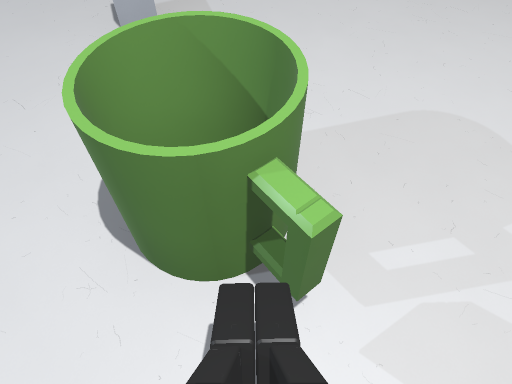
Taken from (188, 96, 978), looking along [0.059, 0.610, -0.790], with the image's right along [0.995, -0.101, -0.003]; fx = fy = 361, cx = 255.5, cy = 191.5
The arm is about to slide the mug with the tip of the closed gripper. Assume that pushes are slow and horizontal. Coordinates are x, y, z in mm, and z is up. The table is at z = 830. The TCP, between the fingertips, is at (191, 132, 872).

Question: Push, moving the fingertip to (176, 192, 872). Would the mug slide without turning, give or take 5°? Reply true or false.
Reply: false

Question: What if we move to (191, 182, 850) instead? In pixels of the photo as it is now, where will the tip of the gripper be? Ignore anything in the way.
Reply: (243, 217)

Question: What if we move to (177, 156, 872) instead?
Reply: (203, 251)

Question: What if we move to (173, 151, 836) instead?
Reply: (204, 306)

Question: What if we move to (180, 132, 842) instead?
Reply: (224, 349)

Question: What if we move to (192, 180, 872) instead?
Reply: (244, 191)
